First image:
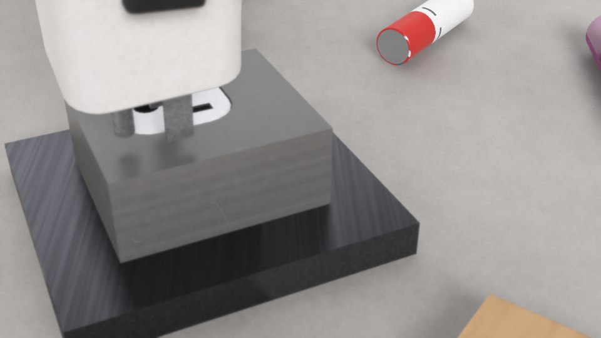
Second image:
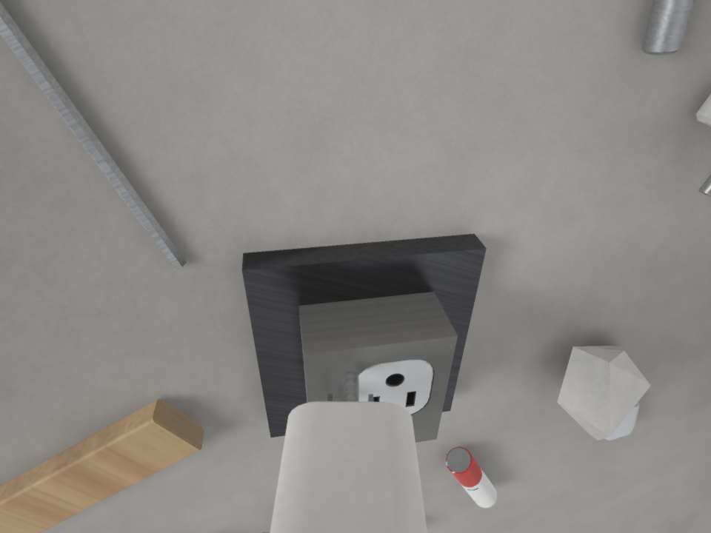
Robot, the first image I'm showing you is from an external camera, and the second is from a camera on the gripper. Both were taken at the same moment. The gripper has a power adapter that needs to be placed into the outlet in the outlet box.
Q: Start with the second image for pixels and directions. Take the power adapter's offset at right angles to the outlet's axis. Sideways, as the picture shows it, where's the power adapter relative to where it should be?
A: Too far left
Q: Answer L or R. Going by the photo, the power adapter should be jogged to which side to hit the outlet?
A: R
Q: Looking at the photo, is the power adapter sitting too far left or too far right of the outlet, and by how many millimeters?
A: Too far left, 13.2 mm
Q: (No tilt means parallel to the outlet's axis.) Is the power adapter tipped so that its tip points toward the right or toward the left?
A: Its tip points toward the right.
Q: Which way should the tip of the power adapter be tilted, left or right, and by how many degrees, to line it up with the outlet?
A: Left, 9.6 degrees
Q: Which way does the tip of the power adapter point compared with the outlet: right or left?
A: Right
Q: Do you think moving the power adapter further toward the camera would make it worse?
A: Yes
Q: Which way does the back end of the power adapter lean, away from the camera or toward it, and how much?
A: Toward the camera, 3.8 degrees.
